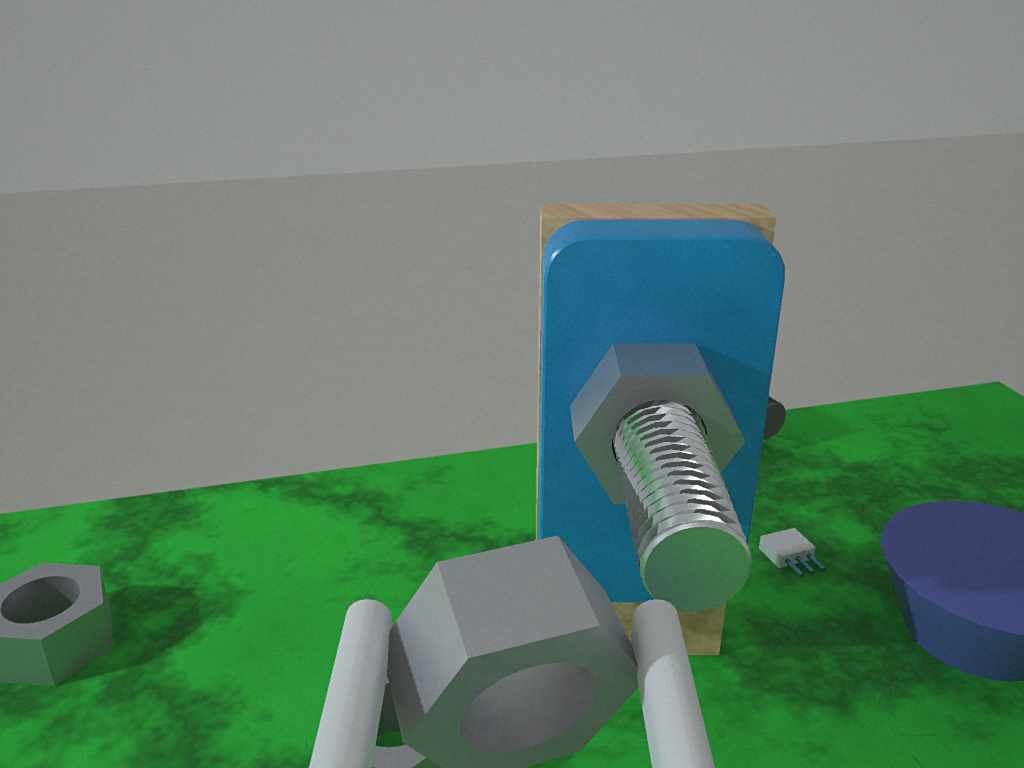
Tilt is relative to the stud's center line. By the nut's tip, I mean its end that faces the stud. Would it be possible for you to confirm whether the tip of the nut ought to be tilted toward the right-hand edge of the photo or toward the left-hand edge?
It ought to be tilted toward the right-hand edge.

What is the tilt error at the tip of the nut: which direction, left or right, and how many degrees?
Left, 16°

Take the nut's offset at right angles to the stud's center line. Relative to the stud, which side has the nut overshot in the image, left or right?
Left

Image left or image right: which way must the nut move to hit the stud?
Image right

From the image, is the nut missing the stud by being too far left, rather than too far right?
Yes

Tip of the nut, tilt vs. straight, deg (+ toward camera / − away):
15°

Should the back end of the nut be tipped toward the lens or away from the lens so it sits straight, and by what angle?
Toward the lens, 15°

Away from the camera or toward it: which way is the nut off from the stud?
toward
